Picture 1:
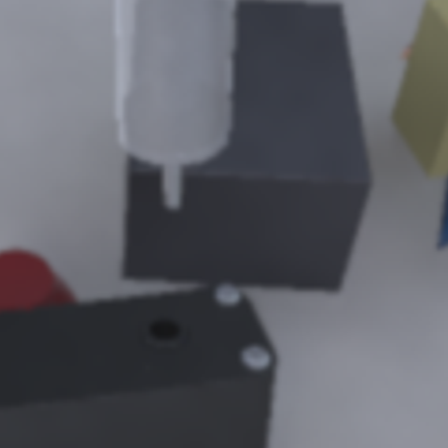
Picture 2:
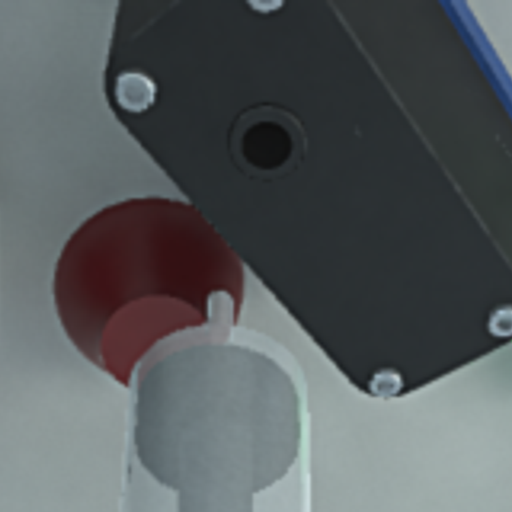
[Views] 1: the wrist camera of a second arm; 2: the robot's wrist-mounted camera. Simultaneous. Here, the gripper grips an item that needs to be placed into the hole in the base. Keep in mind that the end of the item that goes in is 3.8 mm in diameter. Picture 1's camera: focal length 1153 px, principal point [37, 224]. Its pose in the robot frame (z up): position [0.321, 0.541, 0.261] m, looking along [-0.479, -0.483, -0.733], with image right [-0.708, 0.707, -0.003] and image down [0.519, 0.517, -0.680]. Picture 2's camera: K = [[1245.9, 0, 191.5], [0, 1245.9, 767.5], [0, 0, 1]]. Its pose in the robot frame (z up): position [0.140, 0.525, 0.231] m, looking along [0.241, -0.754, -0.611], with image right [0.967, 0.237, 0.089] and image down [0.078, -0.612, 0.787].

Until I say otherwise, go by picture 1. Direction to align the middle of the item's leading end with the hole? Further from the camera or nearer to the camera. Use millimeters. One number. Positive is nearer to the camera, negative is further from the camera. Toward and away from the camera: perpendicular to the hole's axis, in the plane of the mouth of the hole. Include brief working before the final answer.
Picture 1: tip at [172, 203], hole at [164, 329]
Picture 2: tip at [220, 301], hole at [266, 145]
Let g be the gap along the axis, d the offset away from picture 1's camera, and s the offset to the right in picture 1
s ≈ 0.7 mm
In picture 1 it looks 27.4 mm out along the axis: 0.77 g + 0.64 d = 27.4
In picture 2 it looks -4.5 mm across the axis (right is positive): -0.9 d - 0.44 s = -4.5
Solving: g = 31.7 mm, d = 4.7 mm
So: 4.7
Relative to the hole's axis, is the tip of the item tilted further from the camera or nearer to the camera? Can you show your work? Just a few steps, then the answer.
Tip at [172, 203]
30 mm back along its center line: [174, 82]
If it were straight, that would be at [177, 79]
The difference has a component of 3.4 px nearer to the camera
At about 2.32 px/mm, that's 3.4 / 2.32 = 1.5 mm
Its rear end leans asin(1.5 / 30) = 3° that way, so its tip points further from the camera
So: Further
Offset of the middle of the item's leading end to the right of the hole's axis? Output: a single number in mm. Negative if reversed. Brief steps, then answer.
Tip at [172, 203], hole at [164, 329]
Gap along the axis ≈ 31.8 mm
Pushed straight in, it lands at [168, 316]
Its miss has a component of 2.9 px to the right
Scale that way ≈ 4.37 px/mm
Offset = 2.9 / 4.37 = 0.7 mm
So: 0.7
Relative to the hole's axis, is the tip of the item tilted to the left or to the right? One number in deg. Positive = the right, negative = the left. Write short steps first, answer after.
Tip at [172, 203]
30 mm back along its center line: [174, 82]
If it were straight, that would be at [177, 79]
The difference has a component of 3.2 px to the left
At about 5.0 px/mm, that's 3.2 / 5.0 = 0.6 mm
Its rear end leans asin(0.6 / 30) = 1° that way, so its tip points to the right
So: 1
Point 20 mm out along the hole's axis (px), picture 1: [167, 259]
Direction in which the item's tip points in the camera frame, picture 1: [0.06, 0.79, 0.60]
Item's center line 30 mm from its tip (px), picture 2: [216, 469]
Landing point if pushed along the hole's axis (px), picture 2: [235, 152]
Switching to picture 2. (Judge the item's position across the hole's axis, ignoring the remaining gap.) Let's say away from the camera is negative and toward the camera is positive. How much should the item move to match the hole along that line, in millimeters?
+1.5 mm
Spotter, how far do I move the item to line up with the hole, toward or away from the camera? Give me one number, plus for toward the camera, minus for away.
+1.5 mm
